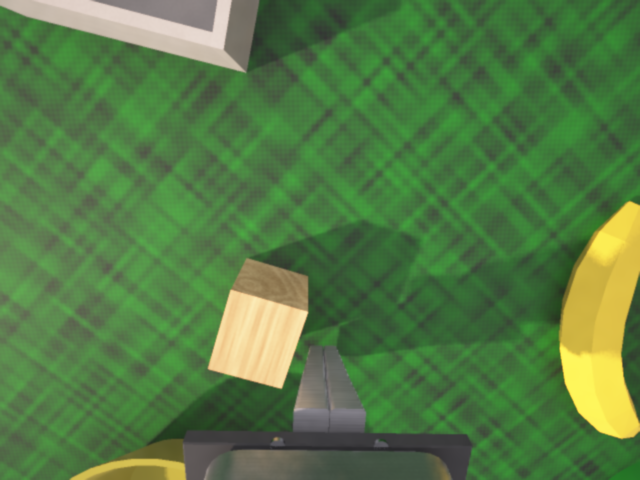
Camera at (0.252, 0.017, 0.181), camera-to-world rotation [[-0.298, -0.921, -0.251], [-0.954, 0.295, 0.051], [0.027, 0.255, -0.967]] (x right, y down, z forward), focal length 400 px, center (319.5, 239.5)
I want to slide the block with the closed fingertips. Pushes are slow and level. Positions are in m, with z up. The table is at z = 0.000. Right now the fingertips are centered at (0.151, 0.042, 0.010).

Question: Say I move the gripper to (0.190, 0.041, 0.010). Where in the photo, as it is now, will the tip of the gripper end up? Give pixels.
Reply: (300, 285)

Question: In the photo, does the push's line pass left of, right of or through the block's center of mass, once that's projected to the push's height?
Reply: Right of it

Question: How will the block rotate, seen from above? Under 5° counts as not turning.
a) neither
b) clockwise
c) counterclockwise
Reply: c

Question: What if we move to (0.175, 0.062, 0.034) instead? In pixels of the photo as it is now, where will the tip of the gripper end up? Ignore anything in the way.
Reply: (260, 354)

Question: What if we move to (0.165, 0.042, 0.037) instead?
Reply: (314, 366)

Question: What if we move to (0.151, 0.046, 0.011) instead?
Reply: (315, 363)
